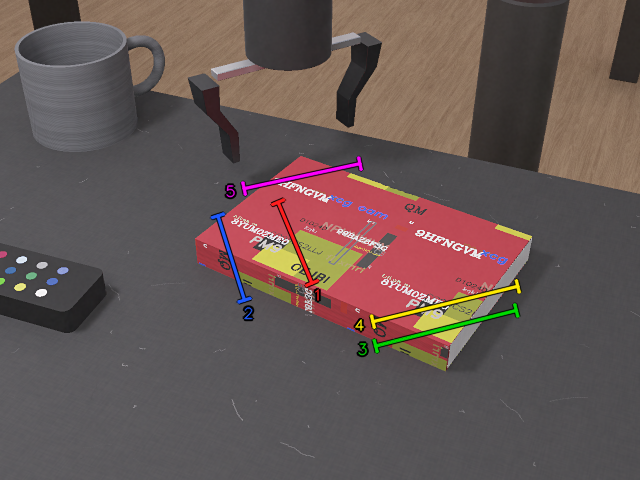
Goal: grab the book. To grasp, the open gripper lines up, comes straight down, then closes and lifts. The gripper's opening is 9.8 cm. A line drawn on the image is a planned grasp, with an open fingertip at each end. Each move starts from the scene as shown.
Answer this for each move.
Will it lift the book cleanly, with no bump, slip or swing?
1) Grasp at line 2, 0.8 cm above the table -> No.
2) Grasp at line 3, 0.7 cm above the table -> No.
